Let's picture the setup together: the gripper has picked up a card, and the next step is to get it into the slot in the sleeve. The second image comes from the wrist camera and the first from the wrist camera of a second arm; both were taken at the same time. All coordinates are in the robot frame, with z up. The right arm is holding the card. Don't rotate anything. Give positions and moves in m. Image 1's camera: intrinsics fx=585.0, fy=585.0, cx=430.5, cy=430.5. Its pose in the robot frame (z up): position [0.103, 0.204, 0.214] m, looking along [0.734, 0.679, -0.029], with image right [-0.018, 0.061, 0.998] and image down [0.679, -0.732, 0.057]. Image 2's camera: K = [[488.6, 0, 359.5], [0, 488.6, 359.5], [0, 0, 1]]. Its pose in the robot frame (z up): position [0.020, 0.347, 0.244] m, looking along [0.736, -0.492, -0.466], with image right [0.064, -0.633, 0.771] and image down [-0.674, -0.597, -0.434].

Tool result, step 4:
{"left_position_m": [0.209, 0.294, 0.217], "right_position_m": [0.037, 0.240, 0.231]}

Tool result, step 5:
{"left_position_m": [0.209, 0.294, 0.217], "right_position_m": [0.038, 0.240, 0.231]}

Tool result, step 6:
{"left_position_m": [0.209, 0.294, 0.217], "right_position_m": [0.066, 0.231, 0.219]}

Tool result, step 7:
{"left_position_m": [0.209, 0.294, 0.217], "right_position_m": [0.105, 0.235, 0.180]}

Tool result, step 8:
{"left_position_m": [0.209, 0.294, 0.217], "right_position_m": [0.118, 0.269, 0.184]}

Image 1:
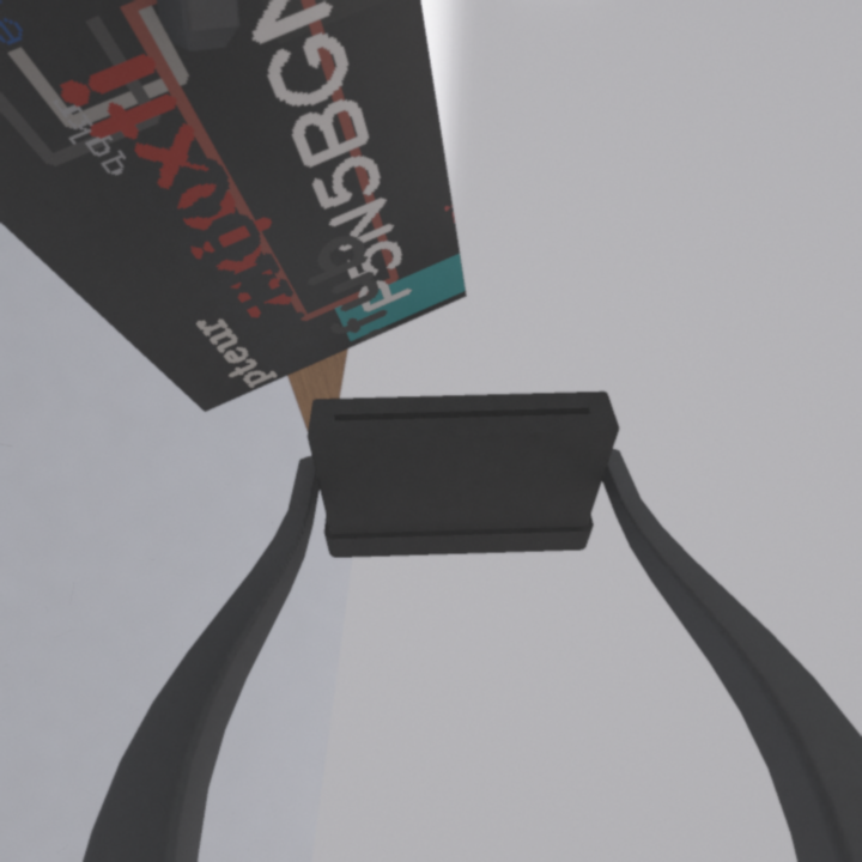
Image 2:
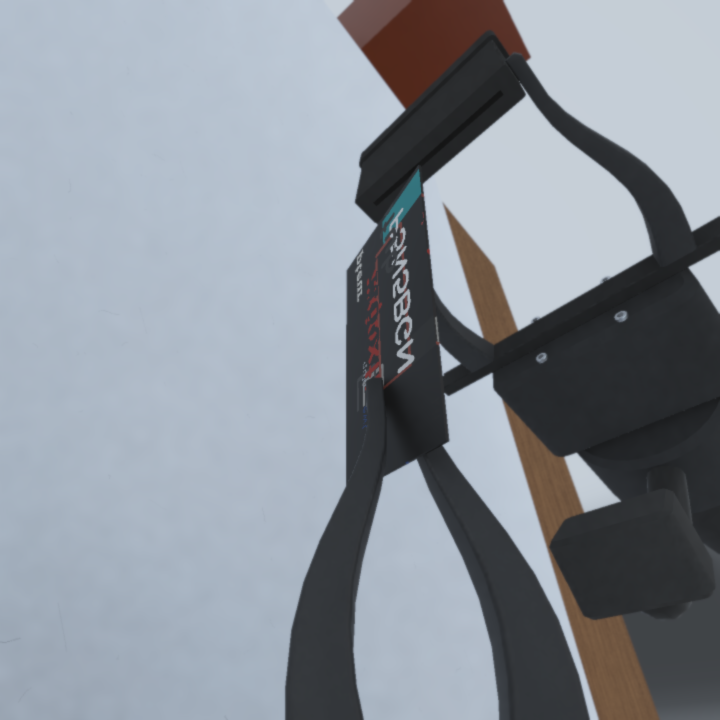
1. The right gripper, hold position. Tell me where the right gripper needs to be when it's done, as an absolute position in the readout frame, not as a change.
[0.118, 0.269, 0.184]

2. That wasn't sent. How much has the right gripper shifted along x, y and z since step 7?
[0.013, 0.034, 0.004]
